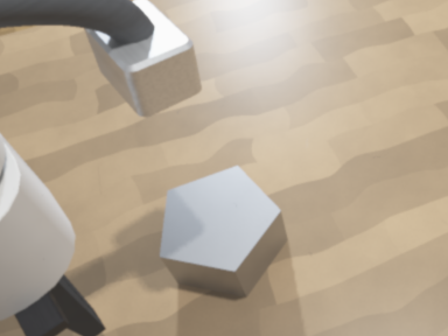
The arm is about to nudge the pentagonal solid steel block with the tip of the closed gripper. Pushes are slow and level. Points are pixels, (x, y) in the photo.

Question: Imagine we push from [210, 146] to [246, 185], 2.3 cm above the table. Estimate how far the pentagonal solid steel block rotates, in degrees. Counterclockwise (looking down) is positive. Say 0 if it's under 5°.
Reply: -20
